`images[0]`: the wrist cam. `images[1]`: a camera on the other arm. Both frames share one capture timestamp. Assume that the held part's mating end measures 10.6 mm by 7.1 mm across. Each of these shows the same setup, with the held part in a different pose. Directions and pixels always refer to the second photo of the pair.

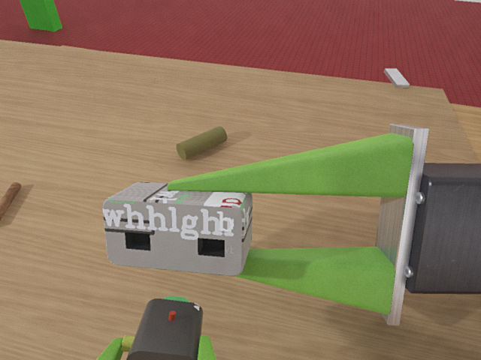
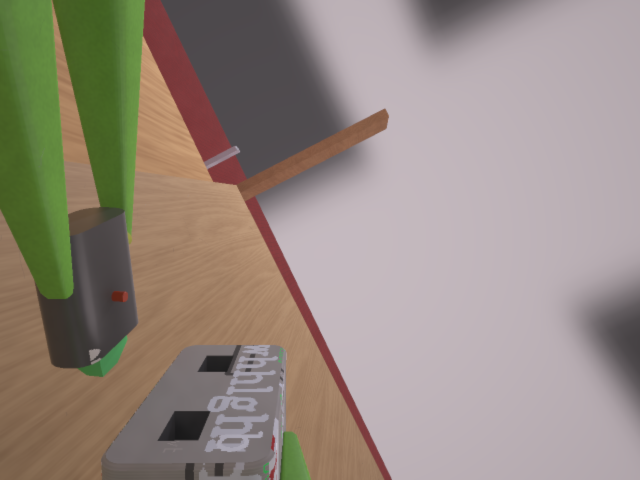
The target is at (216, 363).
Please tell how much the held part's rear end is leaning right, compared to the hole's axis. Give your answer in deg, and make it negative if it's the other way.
-3.6

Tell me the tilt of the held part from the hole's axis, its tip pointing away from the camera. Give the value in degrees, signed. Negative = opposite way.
+11.3

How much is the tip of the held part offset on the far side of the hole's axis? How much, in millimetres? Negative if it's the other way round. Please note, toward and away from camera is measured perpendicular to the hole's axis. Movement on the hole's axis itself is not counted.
-11
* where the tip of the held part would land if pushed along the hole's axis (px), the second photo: (104, 395)

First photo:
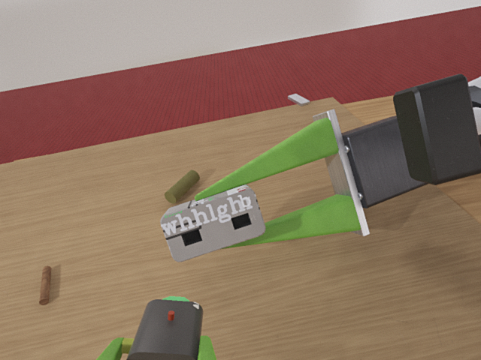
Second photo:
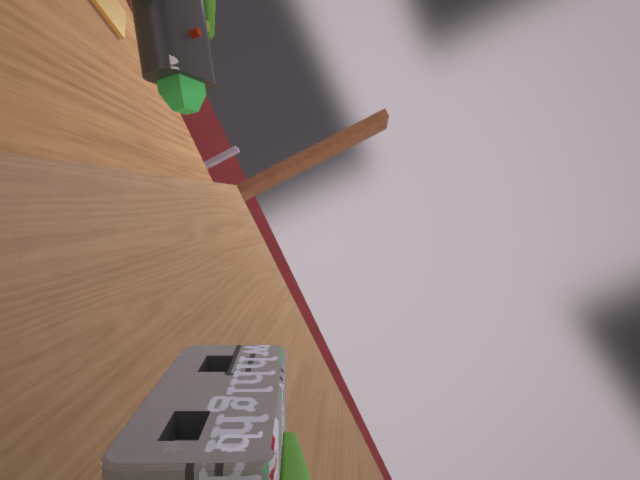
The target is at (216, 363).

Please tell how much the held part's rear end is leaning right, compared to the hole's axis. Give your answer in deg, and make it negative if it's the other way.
-7.3

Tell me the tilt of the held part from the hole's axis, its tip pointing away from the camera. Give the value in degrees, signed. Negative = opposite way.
-6.5

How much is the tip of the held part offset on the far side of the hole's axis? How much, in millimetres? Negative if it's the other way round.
+6
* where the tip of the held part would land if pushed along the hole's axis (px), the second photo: (191, 357)

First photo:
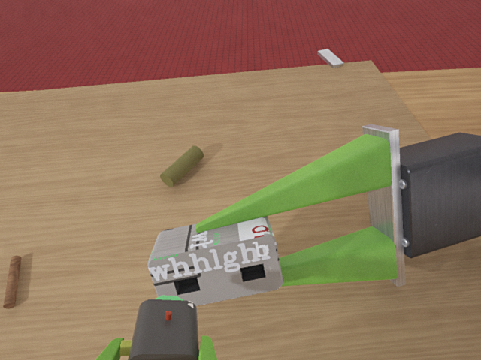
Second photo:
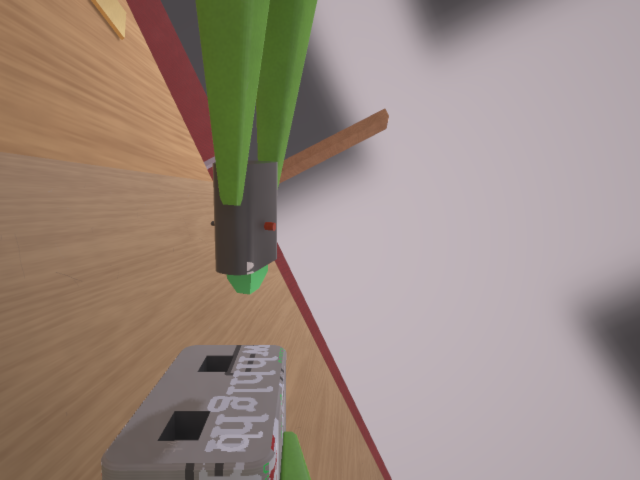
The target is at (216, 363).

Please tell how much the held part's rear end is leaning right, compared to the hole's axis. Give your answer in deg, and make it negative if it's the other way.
-0.5

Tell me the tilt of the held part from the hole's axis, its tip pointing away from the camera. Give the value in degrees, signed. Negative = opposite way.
+5.8

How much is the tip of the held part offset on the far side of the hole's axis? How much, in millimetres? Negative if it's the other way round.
+2
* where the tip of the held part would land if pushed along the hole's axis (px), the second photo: (248, 358)

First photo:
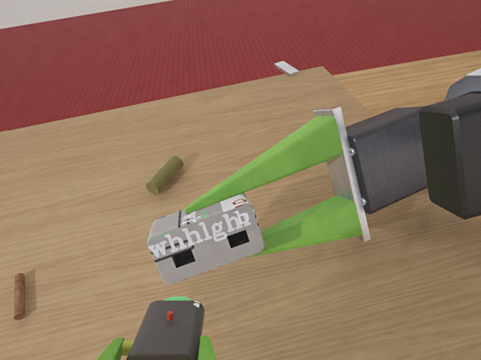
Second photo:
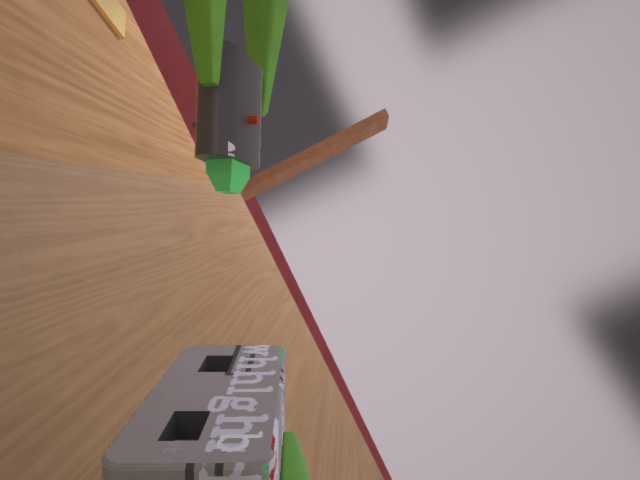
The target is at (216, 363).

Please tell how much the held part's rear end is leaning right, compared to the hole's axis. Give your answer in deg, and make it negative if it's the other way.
+2.4

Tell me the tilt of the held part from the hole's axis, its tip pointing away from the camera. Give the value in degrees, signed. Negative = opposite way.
-7.7

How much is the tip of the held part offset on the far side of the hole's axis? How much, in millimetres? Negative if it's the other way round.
-1
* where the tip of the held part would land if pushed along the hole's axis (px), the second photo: (230, 363)
